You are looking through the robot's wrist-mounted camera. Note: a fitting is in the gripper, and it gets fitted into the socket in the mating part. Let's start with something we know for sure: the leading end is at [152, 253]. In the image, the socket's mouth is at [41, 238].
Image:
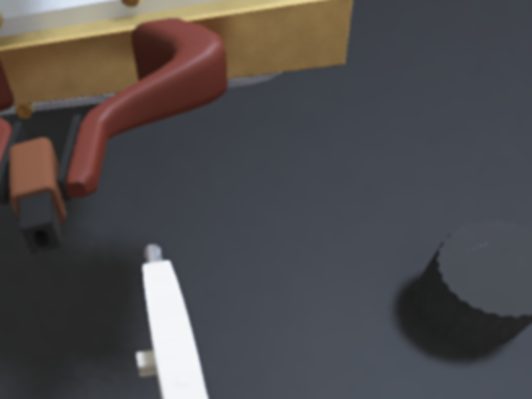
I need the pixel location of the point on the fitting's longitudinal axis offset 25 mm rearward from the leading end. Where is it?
[176, 368]
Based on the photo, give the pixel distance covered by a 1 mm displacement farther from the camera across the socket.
3.9
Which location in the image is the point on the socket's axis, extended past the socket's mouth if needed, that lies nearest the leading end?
[44, 275]
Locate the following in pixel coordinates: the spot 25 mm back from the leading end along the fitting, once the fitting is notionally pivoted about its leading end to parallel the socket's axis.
[183, 376]
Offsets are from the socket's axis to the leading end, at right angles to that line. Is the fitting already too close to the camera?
Yes
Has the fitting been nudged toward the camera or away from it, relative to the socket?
Toward it
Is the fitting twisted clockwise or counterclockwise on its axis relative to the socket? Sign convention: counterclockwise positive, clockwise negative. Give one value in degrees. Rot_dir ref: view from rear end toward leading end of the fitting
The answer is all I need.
-4
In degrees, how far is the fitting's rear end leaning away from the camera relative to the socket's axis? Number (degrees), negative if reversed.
-5
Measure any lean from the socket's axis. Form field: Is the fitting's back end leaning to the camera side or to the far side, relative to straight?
The back end leans 5° to the camera side.
